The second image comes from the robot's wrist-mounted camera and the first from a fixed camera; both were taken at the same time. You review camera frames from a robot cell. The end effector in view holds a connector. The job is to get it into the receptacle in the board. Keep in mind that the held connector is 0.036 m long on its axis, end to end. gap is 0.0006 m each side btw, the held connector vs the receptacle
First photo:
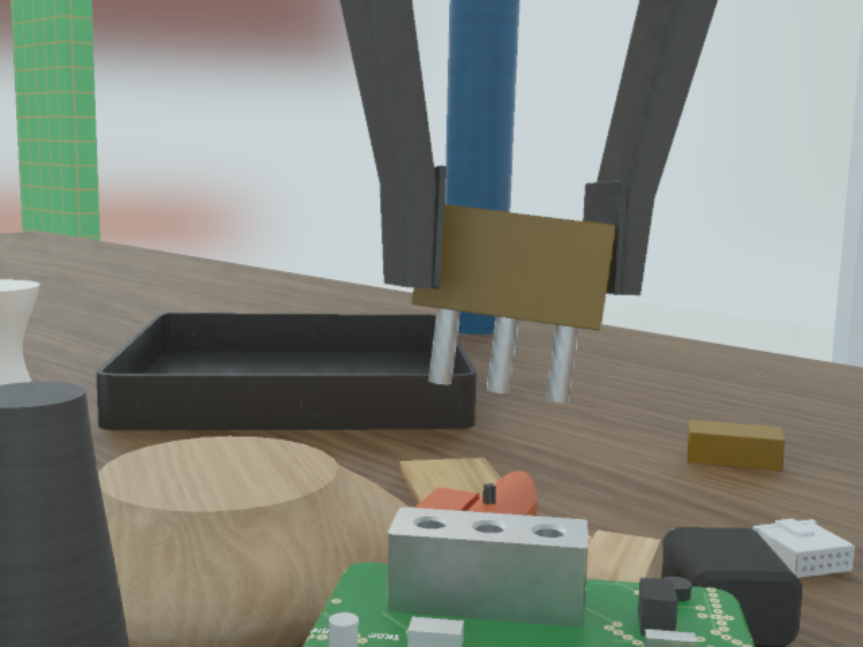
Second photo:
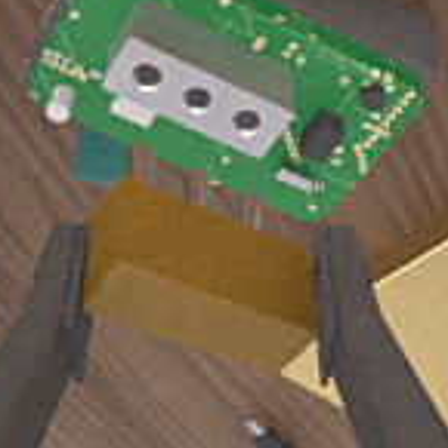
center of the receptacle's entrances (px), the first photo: (489, 526)
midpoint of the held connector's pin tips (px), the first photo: (497, 391)
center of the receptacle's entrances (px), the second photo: (197, 100)
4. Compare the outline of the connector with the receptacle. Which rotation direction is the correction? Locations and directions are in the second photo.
Counterclockwise
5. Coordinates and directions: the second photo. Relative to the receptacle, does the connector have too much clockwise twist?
Yes.
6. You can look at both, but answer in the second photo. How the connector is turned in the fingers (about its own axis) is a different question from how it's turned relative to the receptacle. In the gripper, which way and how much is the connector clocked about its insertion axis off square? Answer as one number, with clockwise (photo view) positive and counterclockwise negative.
32°
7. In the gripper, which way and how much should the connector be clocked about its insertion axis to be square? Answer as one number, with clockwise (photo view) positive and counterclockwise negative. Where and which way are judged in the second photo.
-32°
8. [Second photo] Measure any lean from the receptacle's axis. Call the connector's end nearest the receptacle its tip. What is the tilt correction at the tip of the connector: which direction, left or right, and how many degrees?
Right, 7°
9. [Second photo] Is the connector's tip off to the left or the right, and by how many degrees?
The left, 7°
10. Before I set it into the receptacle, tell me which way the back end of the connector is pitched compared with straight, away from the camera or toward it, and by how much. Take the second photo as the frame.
Toward the camera by 3°
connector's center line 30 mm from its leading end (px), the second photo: (202, 298)
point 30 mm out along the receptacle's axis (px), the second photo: (183, 198)
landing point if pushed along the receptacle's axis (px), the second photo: (207, 90)
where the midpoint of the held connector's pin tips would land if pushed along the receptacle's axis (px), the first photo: (493, 520)
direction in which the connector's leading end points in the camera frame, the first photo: [-0.12, 0.99, 0.10]
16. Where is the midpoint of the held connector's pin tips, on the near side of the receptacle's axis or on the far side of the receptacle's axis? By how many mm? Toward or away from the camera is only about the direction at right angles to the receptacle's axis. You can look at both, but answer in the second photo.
near side, 3 mm
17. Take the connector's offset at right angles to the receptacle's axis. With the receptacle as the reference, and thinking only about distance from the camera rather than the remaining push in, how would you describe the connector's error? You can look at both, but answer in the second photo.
Closer to the camera than the target
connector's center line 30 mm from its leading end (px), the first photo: (517, 242)
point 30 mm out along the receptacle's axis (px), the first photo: (494, 382)
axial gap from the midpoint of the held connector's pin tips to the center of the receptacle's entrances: 27 mm
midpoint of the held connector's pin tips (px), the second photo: (196, 178)
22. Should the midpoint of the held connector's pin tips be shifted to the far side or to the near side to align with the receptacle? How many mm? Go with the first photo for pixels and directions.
near side, 4 mm
